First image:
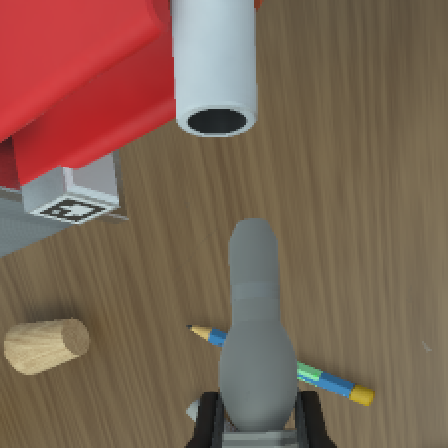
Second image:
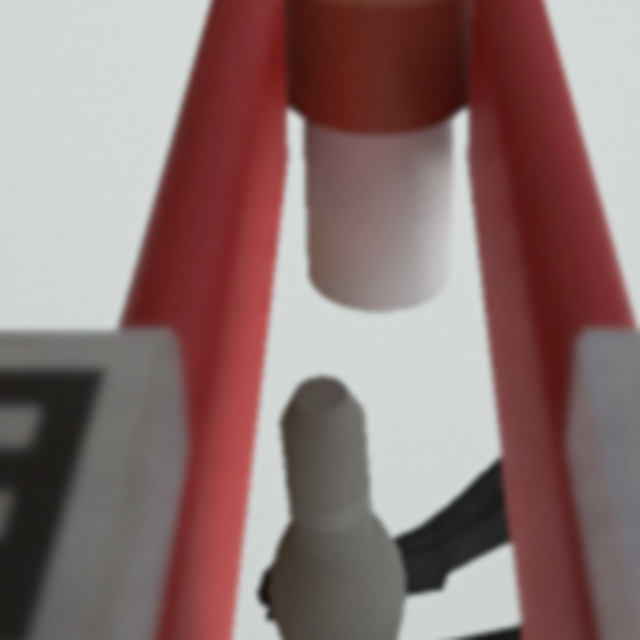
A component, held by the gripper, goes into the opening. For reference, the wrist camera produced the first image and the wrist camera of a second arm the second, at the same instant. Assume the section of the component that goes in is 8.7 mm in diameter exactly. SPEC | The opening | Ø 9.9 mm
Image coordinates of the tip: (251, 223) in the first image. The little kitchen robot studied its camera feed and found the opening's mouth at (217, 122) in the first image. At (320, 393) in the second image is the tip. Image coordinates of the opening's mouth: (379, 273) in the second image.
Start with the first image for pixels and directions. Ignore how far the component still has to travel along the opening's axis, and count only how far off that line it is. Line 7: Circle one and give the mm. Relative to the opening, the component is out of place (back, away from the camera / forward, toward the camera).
Back, away from the camera, 3 mm
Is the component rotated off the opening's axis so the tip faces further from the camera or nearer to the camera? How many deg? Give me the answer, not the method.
Further, 4°
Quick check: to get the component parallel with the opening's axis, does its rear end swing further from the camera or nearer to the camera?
Further
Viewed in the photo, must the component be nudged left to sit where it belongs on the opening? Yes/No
Yes
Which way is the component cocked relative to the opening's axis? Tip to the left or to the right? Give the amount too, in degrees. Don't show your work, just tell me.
Left, 1°
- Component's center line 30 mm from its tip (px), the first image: (259, 393)
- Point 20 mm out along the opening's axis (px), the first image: (221, 247)
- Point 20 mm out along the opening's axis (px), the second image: (381, 447)
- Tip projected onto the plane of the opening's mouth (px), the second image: (316, 259)
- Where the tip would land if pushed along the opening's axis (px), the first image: (249, 129)
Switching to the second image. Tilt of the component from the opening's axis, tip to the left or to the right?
Left
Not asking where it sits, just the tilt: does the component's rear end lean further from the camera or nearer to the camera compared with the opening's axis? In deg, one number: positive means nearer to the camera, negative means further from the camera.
-3
